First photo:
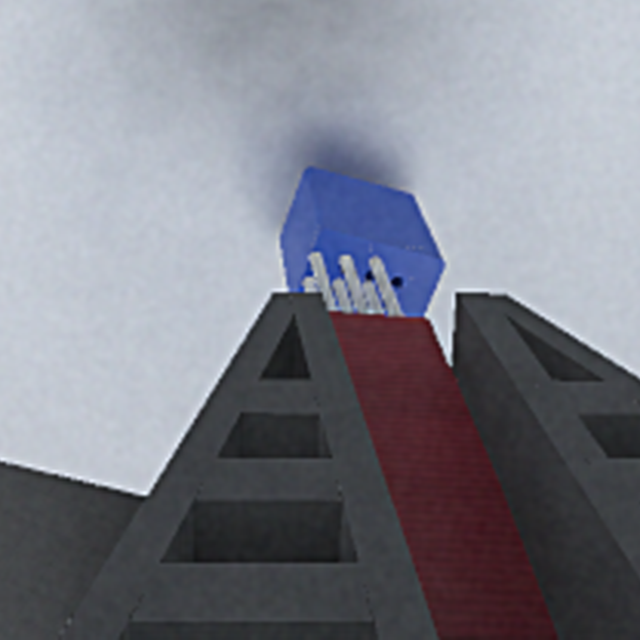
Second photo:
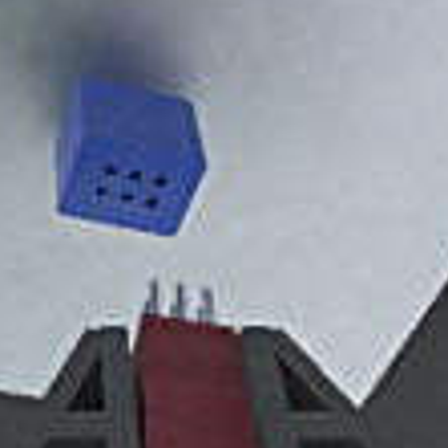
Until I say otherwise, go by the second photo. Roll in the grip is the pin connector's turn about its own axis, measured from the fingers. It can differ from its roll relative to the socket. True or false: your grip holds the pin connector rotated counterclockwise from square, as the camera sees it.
False
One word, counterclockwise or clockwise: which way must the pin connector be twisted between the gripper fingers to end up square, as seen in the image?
counterclockwise
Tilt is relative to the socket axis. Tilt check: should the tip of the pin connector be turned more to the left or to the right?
left
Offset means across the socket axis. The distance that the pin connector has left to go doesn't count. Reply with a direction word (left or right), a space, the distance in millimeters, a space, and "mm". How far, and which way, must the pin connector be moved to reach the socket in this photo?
left 3.7 mm
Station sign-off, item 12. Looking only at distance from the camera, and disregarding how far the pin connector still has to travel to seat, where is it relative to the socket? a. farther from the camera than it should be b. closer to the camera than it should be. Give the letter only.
a
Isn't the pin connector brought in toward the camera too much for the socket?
No
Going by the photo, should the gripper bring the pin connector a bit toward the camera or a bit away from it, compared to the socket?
A bit toward the camera, 11.1 mm.
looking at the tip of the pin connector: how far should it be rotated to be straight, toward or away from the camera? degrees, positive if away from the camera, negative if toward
-7°
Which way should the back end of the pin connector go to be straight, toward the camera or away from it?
Away from the camera, by 7°.
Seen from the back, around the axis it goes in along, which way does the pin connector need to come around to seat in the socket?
Clockwise
